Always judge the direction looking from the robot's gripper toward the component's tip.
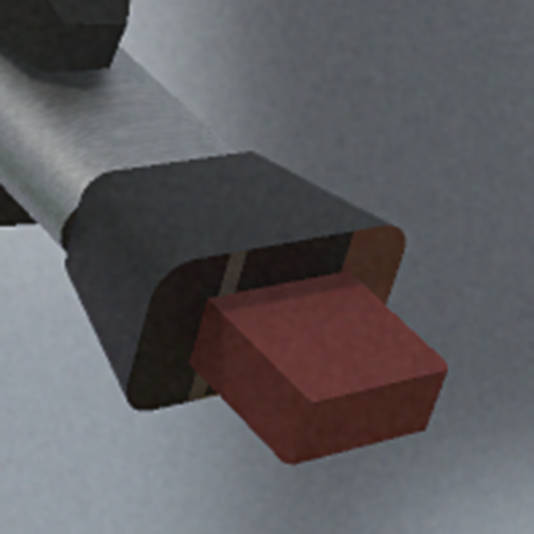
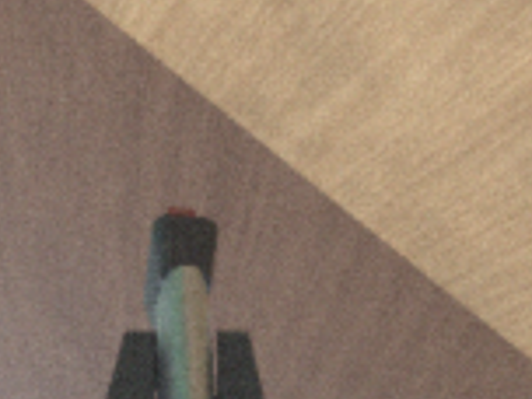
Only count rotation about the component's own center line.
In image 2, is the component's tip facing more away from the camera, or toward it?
away

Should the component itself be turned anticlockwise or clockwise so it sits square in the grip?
anticlockwise

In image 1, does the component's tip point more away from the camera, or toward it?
toward
